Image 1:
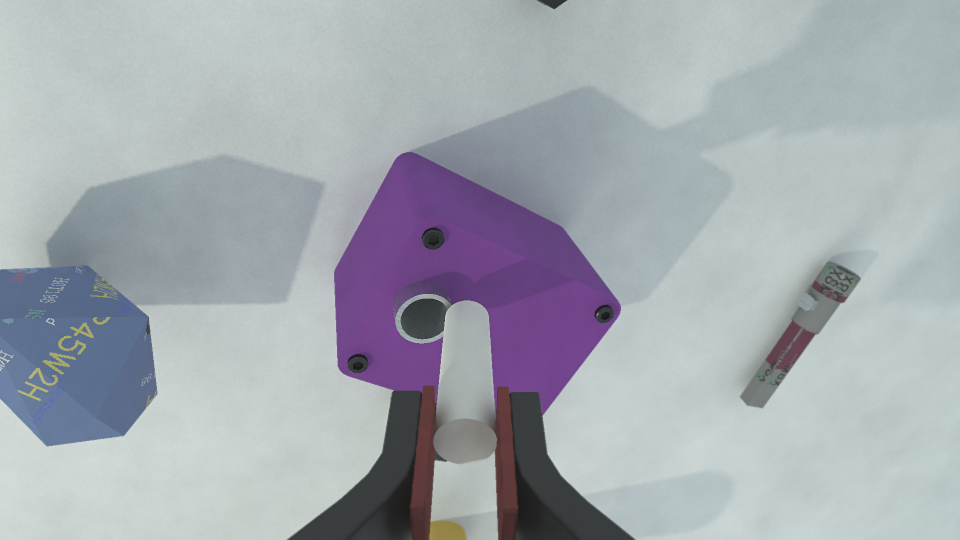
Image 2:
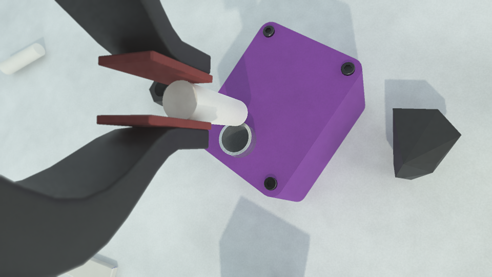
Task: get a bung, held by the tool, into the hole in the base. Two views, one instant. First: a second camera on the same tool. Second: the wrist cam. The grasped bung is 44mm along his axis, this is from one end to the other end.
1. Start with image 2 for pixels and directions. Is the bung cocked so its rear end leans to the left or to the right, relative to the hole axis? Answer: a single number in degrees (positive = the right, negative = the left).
-1

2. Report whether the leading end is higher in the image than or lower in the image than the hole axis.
Higher

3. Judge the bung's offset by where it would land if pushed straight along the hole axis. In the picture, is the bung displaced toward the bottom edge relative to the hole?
No

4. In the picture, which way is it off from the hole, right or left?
right

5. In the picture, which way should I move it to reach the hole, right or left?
left

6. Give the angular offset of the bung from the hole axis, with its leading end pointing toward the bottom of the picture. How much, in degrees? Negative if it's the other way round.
-12

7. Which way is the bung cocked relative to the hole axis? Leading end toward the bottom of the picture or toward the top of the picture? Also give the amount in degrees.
Up, 12 degrees
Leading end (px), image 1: [467, 318]
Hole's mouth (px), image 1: [425, 319]
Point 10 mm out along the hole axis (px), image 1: [431, 341]
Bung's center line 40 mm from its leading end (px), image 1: [465, 429]
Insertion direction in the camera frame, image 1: [-0.22, -0.50, 0.84]
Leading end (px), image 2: [235, 112]
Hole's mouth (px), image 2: [234, 137]
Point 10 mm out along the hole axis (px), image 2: [225, 132]
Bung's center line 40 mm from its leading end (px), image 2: [185, 102]
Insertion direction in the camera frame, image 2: [0.37, 0.22, 0.90]
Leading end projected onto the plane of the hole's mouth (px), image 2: [237, 114]
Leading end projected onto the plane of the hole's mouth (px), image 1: [465, 314]

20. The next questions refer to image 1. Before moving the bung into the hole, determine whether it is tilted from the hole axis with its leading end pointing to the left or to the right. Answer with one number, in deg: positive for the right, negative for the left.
+12
